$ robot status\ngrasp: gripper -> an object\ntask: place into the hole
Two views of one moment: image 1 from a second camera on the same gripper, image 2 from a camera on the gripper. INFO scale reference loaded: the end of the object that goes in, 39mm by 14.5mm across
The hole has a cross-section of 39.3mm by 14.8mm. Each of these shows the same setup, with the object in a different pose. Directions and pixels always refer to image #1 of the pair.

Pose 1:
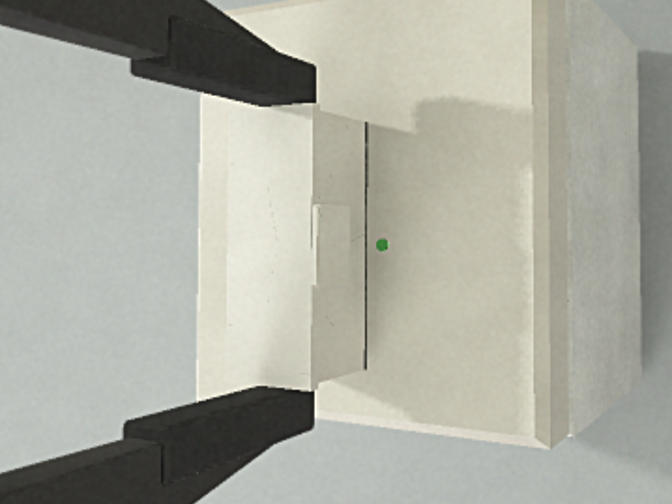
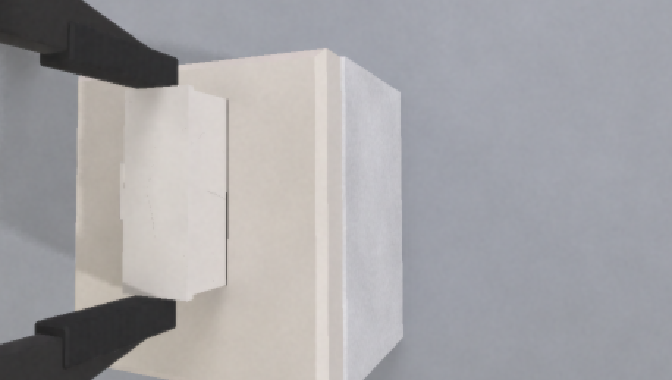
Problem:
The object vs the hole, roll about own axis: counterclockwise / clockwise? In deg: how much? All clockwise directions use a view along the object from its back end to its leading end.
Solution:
0 deg

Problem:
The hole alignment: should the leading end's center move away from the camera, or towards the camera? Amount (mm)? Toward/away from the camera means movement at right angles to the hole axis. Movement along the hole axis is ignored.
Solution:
0.0 mm

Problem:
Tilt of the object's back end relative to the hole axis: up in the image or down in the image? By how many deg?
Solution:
0 deg

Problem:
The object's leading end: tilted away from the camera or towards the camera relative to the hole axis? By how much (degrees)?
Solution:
0 deg

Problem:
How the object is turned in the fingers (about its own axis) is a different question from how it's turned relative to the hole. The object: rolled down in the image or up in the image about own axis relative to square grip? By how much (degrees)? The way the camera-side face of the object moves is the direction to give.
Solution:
0 deg
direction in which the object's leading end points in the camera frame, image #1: [0.49, 0.05, 0.87]
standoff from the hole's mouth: 0.2 mm

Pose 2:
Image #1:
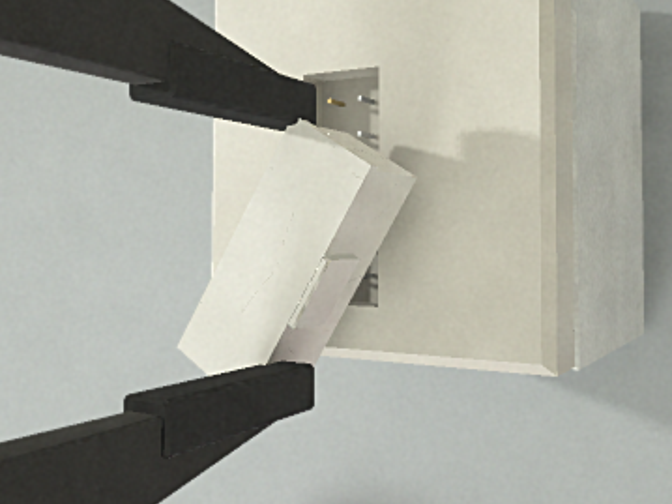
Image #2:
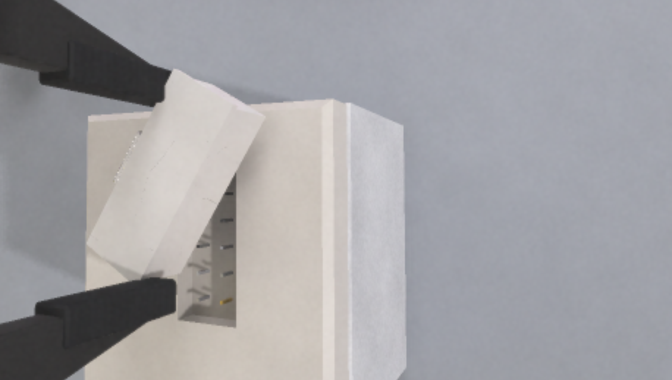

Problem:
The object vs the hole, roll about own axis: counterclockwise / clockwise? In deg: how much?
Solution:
clockwise, 31 deg

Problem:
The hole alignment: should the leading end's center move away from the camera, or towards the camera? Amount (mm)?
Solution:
away, 0.4 mm

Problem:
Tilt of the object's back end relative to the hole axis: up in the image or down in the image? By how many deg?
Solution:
0 deg

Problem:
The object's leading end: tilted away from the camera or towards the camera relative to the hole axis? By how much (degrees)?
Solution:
0 deg

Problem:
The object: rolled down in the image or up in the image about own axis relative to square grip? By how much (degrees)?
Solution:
down, 31 deg
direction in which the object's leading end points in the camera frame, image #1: [0.49, 0.05, 0.87]
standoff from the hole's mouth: 4.0 mm

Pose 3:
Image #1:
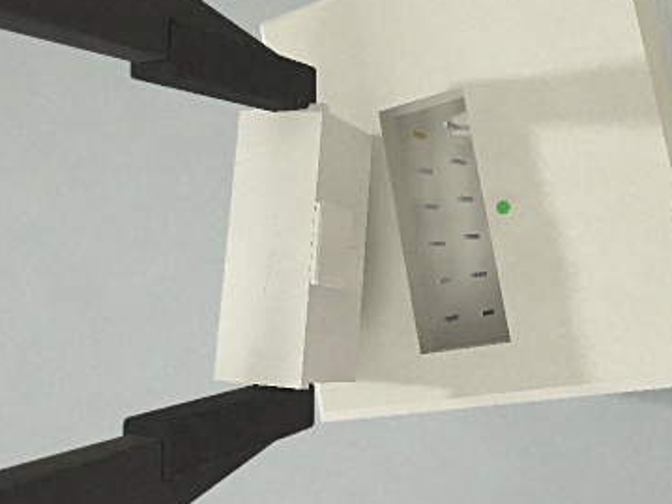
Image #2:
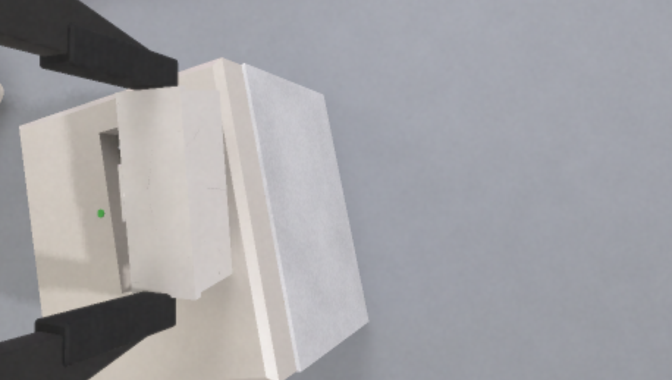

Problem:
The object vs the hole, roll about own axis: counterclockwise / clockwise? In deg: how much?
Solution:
clockwise, 11 deg

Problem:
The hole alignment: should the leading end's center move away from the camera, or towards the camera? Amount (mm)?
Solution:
towards, 19.0 mm

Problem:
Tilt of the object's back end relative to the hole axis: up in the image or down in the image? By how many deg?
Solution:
up, 8 deg

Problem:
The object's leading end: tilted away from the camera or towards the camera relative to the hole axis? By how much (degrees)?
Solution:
0 deg

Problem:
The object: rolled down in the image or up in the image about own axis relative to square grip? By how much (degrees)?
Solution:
0 deg
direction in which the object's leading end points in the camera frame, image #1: [0.48, 0.19, 0.86]
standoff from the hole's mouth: 2.9 mm

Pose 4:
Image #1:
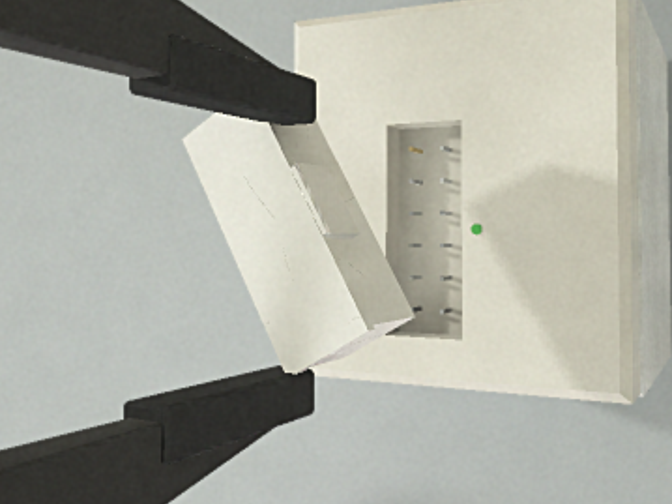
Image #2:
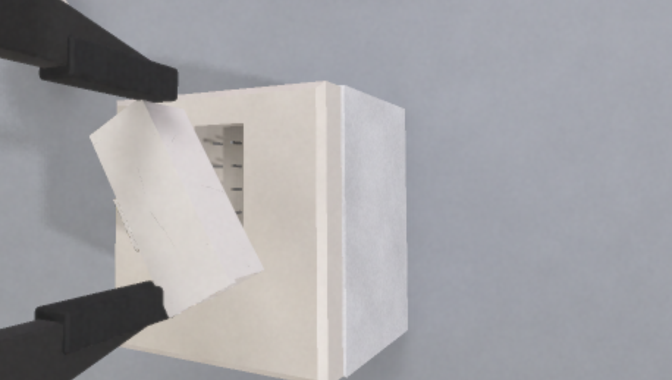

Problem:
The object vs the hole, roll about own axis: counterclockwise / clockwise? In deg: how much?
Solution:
counterclockwise, 30 deg

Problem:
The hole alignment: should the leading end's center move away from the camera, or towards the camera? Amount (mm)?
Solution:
towards, 8.3 mm

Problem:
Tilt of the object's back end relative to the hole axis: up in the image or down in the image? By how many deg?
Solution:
0 deg

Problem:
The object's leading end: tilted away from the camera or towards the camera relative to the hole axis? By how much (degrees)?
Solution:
towards, 4 deg

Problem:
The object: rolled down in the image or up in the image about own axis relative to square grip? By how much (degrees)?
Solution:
up, 30 deg
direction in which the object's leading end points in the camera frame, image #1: [0.49, 0.05, 0.87]
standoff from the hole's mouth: 22.0 mm

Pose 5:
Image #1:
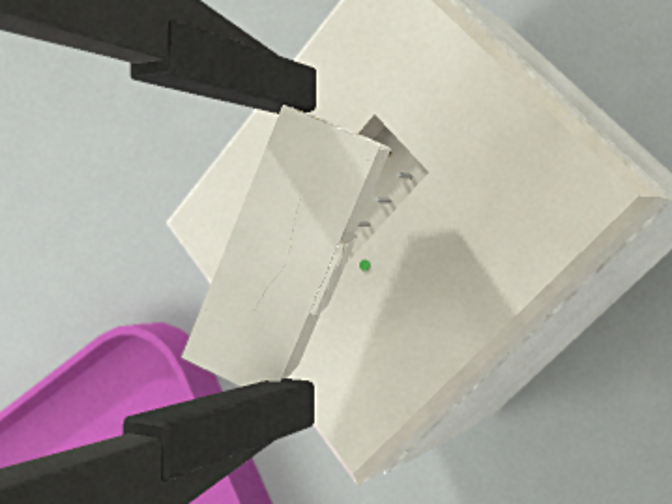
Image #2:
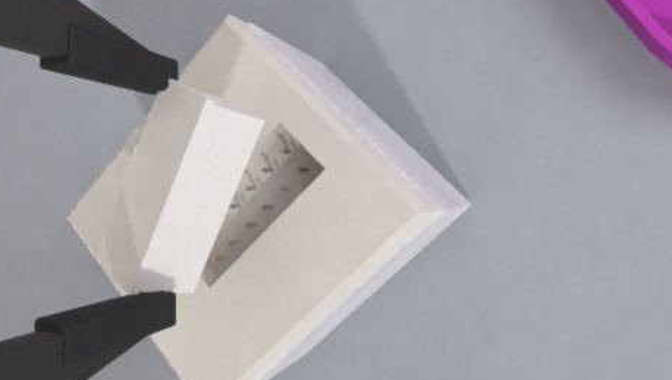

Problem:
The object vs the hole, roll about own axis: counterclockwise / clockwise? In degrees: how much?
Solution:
counterclockwise, 20 deg

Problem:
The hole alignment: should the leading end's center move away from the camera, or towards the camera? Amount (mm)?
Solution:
away, 2.4 mm

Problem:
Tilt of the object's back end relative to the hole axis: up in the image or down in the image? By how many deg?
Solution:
down, 7 deg

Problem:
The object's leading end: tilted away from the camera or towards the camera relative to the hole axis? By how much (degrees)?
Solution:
away, 19 deg

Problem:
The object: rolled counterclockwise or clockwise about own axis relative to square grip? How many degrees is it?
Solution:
clockwise, 24 deg
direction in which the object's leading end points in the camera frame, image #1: [0.18, -0.08, 0.98]
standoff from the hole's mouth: 12.1 mm
